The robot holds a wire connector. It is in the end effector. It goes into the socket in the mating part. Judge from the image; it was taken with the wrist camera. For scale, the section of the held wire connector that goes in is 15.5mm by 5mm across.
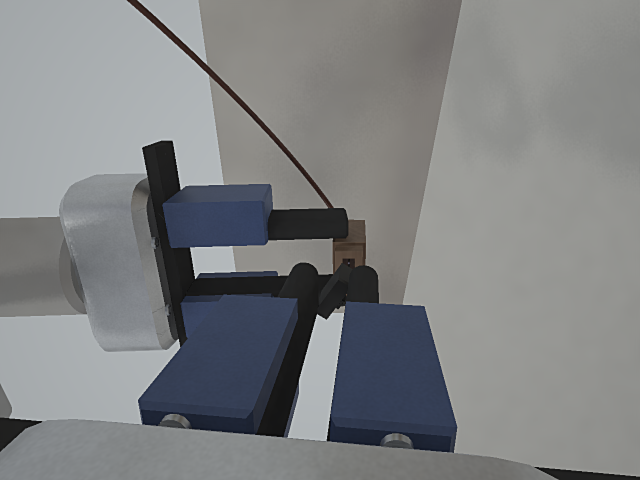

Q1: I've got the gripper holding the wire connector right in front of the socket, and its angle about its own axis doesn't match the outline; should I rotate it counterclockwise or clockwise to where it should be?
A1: Rotate it 33° counterclockwise.
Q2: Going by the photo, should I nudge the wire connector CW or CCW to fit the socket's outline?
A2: Nudge it 33° CCW.
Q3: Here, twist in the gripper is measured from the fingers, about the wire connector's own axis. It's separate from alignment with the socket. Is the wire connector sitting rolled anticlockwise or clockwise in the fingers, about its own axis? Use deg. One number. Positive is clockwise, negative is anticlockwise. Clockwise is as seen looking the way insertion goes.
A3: 31
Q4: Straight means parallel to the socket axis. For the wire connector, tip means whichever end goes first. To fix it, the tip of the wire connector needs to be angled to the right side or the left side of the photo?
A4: It needs to be angled to the left side.
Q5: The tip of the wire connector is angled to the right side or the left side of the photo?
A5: It is angled to the right side.
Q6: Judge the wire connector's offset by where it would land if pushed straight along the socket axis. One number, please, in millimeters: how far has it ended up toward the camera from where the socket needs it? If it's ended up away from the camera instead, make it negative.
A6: +7 mm
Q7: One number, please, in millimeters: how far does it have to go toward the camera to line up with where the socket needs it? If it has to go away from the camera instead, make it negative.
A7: -7 mm
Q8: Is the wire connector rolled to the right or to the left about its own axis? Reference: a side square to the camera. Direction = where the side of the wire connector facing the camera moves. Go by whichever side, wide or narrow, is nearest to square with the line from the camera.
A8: Right
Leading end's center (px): (336, 279)
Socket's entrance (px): (348, 274)
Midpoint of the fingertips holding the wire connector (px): (333, 291)
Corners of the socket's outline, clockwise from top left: (342, 258), (354, 258), (354, 290), (342, 290)
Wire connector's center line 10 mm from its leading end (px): (333, 293)
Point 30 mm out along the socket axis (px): (346, 310)
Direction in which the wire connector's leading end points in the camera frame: [0.13, -0.40, 0.91]
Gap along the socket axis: 20 mm
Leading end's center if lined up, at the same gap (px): (347, 297)
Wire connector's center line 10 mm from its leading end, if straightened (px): (335, 292)
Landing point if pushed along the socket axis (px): (339, 258)
